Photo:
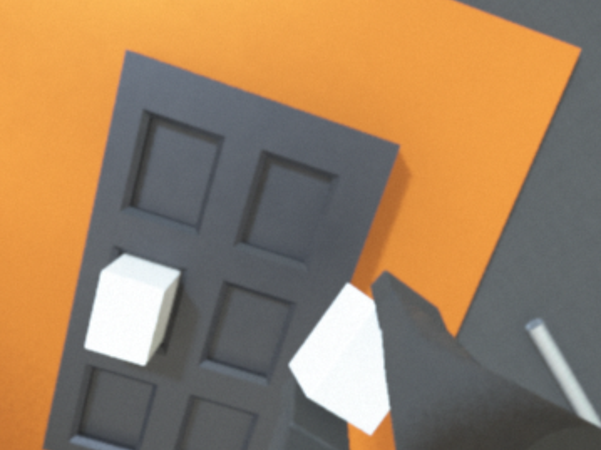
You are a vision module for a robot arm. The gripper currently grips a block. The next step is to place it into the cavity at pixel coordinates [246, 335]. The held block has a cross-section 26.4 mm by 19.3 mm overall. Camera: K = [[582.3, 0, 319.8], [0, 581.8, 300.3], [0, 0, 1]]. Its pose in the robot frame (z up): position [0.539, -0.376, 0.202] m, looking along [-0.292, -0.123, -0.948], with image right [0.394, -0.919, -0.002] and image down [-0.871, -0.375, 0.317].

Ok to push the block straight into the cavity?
Not yet. Tilt the block's back end 14 degrees left and 6 degrees away from the camera, pivoting on its leading end. Twist it 19 degrees counterclockwise, as seen from its back end. Shift the block 30.0 mm left and 18.7 mm away from the camera. Then slide it straight in.
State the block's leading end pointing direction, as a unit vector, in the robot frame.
[-0.17, 0.20, -0.97]
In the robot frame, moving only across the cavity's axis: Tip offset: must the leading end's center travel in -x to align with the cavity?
yes
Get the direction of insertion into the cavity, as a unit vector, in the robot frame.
[0.00, 0.00, -1.00]
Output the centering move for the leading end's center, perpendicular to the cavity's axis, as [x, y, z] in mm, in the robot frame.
[-25.9, 24.0, 0.0]
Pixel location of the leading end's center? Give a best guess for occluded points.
(346, 342)
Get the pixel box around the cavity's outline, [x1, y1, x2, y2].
[204, 287, 289, 380]
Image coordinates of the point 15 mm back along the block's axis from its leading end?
(363, 361)
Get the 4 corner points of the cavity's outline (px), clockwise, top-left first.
(227, 287), (289, 306), (265, 380), (204, 362)
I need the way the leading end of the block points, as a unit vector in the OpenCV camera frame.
[-0.25, -0.24, 0.94]
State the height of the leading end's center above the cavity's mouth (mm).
41.0
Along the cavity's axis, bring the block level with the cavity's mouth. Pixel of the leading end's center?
(341, 295)
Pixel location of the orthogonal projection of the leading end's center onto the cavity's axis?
(228, 390)
